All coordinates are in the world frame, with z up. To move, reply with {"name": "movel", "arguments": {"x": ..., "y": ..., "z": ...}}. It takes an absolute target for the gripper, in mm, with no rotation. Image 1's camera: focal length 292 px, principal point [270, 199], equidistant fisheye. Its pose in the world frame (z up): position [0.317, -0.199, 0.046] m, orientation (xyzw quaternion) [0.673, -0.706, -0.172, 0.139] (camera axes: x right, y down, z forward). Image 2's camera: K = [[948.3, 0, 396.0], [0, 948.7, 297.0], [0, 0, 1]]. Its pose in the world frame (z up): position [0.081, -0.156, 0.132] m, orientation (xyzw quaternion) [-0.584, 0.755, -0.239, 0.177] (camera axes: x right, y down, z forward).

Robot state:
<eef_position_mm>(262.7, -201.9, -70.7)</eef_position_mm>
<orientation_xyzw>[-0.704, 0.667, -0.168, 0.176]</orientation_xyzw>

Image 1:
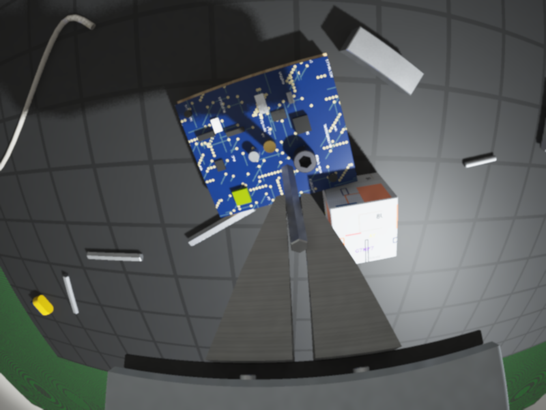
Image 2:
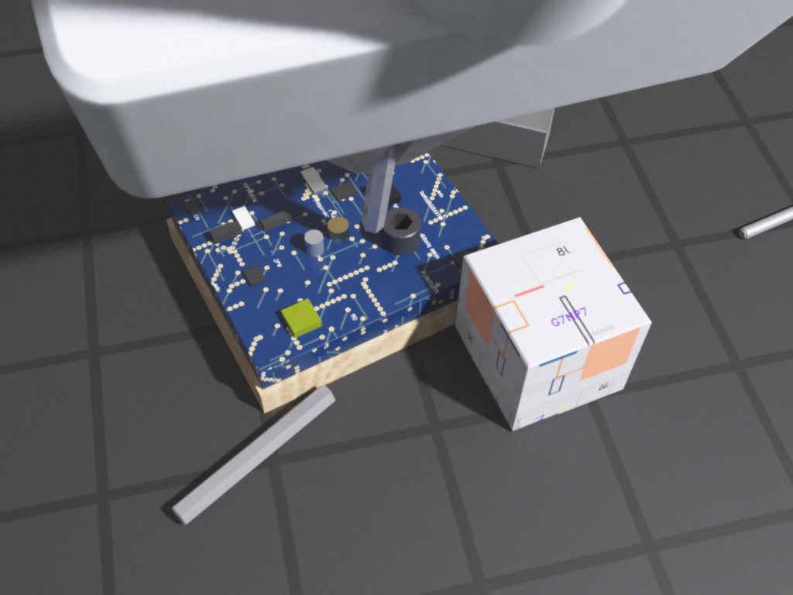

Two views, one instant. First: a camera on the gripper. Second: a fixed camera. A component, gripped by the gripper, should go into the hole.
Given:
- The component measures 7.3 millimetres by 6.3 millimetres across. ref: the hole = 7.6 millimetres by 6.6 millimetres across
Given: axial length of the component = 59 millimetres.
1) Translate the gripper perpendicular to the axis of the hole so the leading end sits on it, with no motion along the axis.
{"name": "movel", "arguments": {"x": 265.2, "y": -211.9, "z": -70.7}}
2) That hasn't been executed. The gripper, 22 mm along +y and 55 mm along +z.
{"name": "movel", "arguments": {"x": 262.7, "y": -179.9, "z": -15.7}}
